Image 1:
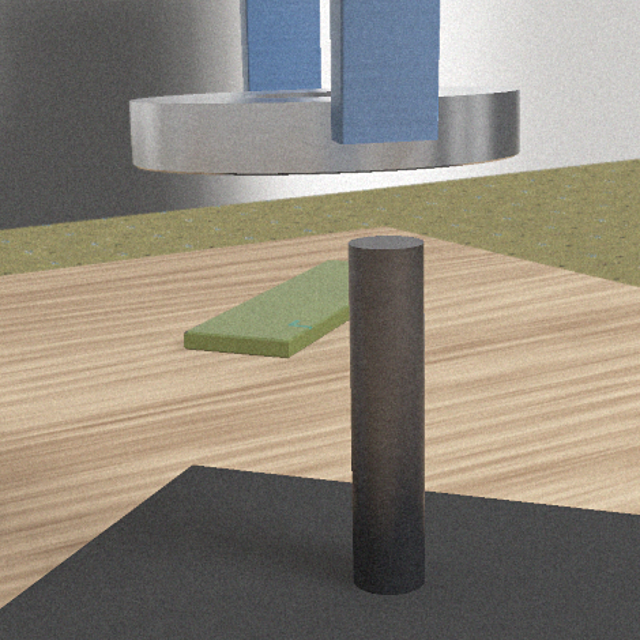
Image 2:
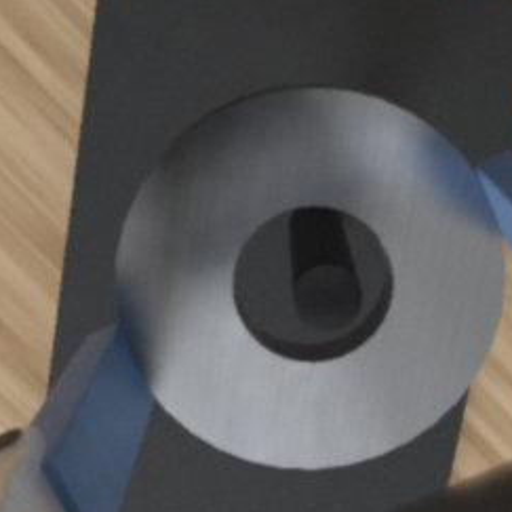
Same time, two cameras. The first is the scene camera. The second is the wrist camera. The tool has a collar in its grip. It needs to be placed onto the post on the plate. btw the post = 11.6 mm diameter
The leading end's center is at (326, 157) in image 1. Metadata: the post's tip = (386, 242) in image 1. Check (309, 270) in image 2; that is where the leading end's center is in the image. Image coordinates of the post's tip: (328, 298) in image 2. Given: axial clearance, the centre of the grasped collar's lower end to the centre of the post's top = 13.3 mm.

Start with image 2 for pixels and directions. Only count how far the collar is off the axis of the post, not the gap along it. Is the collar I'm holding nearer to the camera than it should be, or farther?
It's nearer than it should be.
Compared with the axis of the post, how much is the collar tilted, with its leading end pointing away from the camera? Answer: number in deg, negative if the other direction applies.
+1
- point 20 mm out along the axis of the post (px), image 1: (384, 108)
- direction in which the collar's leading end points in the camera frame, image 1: [0.03, 0.98, 0.21]
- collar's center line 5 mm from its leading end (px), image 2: (311, 278)
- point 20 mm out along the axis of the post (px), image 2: (334, 336)
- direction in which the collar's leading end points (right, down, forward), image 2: [-0.09, -0.21, 0.97]
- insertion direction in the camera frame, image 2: [-0.05, -0.23, 0.97]
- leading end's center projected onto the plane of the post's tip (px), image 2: (306, 250)
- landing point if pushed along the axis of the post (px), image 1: (327, 245)
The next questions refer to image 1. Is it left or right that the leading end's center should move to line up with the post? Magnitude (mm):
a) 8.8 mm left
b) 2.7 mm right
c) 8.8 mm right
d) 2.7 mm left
c
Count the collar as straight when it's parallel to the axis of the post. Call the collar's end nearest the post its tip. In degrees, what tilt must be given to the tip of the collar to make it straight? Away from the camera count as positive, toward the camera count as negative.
+3°
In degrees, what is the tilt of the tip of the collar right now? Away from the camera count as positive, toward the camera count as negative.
-3°
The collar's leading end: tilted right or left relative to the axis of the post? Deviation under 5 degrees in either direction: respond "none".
none
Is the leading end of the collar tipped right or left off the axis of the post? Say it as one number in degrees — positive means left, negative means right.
-1
